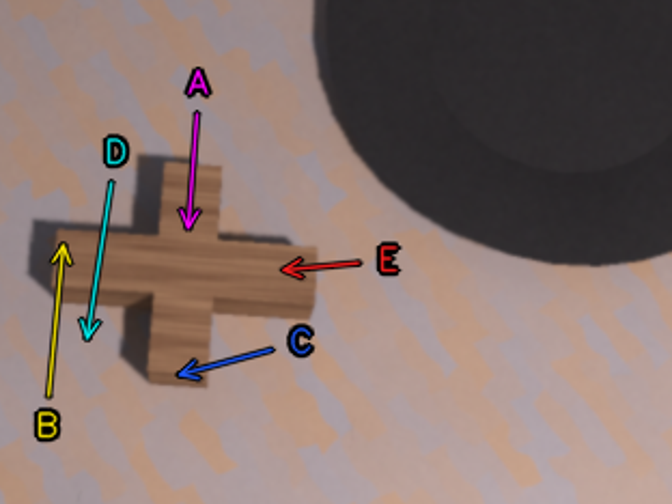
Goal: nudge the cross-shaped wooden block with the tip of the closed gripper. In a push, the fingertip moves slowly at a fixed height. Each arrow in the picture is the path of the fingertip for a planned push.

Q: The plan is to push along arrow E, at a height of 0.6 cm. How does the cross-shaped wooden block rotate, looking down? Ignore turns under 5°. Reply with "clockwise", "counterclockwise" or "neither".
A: neither
